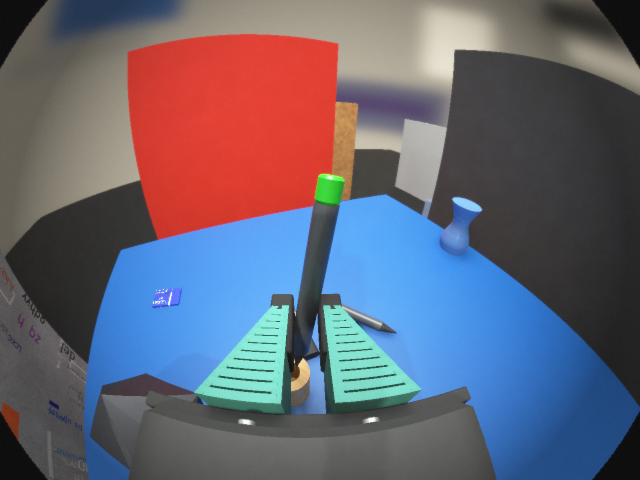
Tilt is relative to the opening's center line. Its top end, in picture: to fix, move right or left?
left
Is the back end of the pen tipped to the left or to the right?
right
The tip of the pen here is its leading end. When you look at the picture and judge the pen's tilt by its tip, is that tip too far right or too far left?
The tip is too far left.
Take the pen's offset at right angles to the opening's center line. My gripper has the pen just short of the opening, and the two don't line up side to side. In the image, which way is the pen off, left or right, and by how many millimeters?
Right, 5.4 mm
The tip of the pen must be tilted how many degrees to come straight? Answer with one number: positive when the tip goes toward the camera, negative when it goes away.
-11°
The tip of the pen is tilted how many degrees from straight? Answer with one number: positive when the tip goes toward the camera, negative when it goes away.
+11°
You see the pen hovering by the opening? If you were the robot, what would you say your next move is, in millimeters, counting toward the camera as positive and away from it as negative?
-1.2 mm
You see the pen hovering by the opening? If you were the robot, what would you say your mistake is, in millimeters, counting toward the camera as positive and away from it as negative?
+1.2 mm
